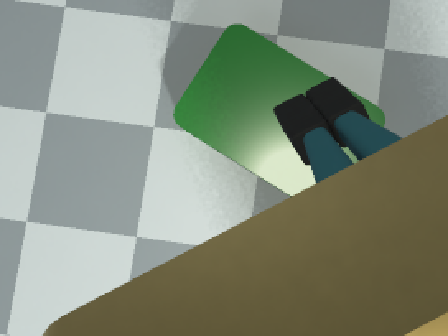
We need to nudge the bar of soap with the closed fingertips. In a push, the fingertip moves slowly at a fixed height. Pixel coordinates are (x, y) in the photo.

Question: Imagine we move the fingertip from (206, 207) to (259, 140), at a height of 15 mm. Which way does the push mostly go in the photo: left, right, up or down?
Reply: up

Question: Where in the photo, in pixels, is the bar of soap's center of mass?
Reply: (279, 120)

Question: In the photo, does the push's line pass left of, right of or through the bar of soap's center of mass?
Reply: Through it

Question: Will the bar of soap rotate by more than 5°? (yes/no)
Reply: no
